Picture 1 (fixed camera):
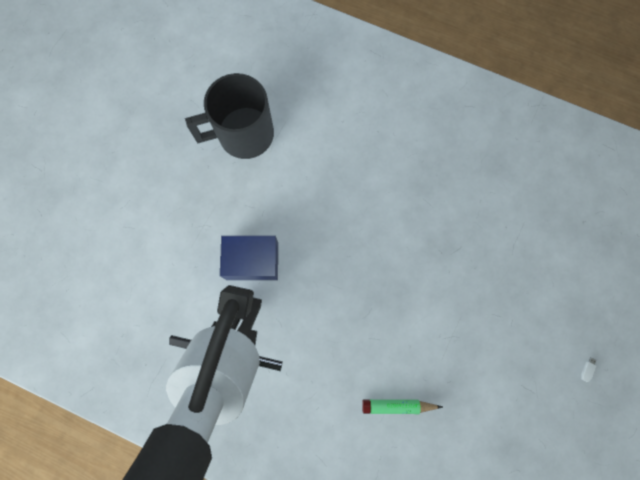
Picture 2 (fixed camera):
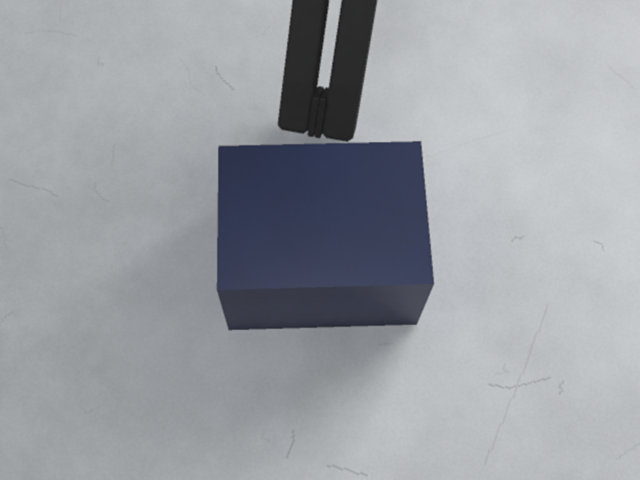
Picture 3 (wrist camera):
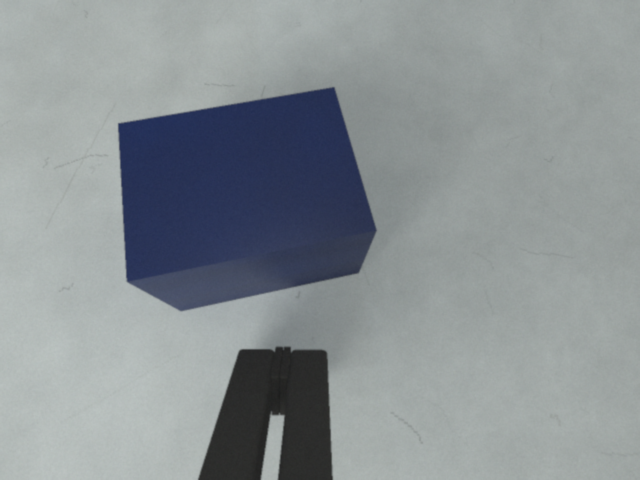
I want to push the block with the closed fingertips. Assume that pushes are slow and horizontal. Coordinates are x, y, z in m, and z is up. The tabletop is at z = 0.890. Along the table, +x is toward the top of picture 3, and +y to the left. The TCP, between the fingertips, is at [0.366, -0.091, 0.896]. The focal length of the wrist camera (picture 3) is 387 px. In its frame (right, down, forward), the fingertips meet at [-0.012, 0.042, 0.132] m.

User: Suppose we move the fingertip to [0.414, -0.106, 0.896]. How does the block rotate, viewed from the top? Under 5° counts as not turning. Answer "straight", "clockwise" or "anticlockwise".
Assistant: anticlockwise
